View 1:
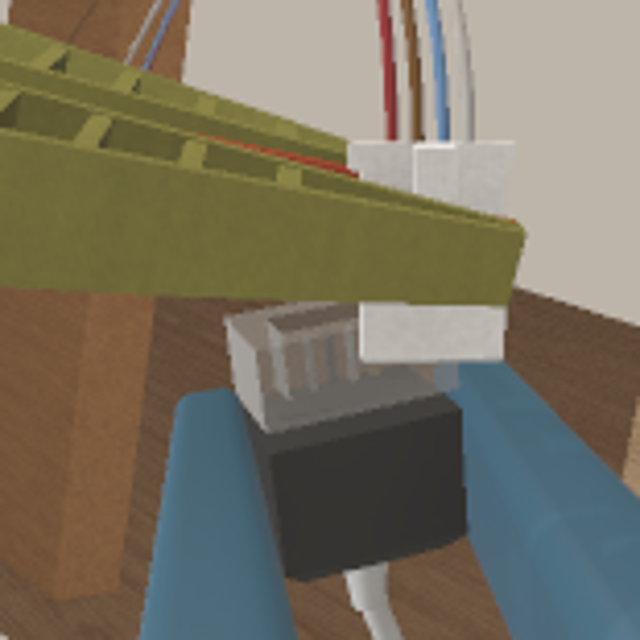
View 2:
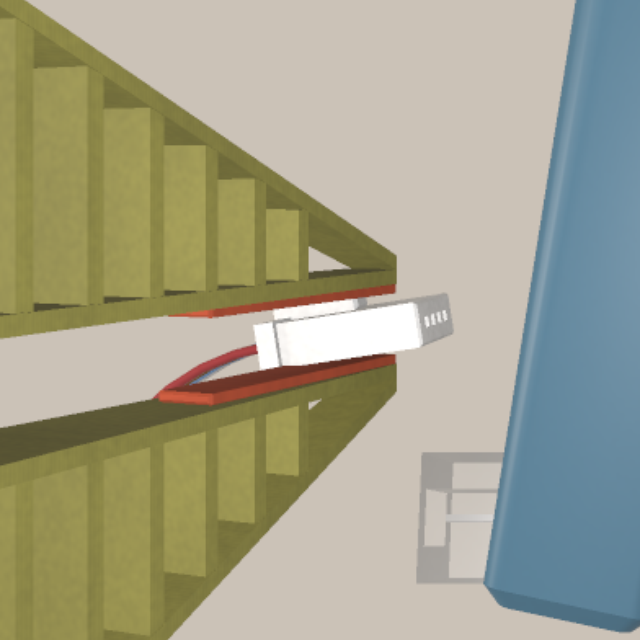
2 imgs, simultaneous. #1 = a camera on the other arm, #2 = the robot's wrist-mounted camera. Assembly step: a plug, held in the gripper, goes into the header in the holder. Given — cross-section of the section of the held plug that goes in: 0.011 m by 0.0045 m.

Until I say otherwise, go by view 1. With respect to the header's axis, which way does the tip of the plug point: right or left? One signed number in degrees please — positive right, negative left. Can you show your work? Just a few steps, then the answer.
Tip at (430, 358)
10 mm back along its center line: (431, 229)
If it were straight, that would be at (416, 234)
The difference has a component of 16.1 px right
At about 13.01 px/mm, that's 16.1 / 13.01 = 1.2 mm
Its rear end leans asin(1.2 / 10) = 7° that way, so its tip points left
So: -7
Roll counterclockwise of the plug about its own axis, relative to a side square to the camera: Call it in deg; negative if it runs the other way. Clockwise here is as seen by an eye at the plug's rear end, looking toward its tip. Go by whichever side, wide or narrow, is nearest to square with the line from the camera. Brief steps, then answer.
Across its tip, its midline runs from (359, 359) to (499, 356)
Square to the camera, that would run from (359, 357) to (500, 357)
So it's rolled about 6° counterclockwise
So: 6
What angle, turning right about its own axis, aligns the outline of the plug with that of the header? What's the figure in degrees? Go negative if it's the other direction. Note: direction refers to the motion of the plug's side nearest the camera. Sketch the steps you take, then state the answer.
Across its tip, its midline runs from (359, 359) to (499, 356)
Matched to the header, that would run from (362, 362) to (495, 353)
So it's rolled about 15° left
So: 15
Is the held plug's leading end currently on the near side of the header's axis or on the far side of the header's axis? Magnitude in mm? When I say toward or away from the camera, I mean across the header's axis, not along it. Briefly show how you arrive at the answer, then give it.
View 1: tip at (430, 358), header at (335, 312)
View 2: tip at (436, 318), header at (436, 518)
Let g be the gap along the axis, d the offset away from view 1's camera, and s the offset to the right in view 1
s ≈ 7.4 mm
In view 1 it looks -4.5 mm out along the axis: 0.96 g + 0.3 d - 0.01 s = -4.5
In view 2 it looks -20.0 mm across the axis (down is positive): 0.96 d - 0.28 s = -20.0
Solving: g = 1.2 mm, d = -18.7 mm
So: 18.7 mm to the near side
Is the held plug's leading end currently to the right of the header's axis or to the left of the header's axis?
right
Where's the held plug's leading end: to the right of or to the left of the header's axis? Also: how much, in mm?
7.4 mm right
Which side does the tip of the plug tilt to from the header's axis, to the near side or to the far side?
near side
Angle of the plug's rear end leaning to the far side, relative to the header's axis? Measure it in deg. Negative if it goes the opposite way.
9
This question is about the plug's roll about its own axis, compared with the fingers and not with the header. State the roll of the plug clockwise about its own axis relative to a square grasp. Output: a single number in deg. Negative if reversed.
1
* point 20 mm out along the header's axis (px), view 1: (306, 95)
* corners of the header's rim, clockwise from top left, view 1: (266, 318), (387, 292), (406, 306), (281, 333)
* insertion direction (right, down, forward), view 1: [0.16, 0.98, 0.10]
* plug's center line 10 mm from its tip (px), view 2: (344, 332)
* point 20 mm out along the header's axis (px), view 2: (232, 518)
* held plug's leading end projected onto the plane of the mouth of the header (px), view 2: (447, 318)
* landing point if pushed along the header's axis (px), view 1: (431, 371)
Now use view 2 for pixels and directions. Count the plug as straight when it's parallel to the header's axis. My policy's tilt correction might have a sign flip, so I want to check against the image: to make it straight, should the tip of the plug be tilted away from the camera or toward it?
The tip should be tilted away from the camera.
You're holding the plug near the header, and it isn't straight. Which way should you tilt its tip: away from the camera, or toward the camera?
away
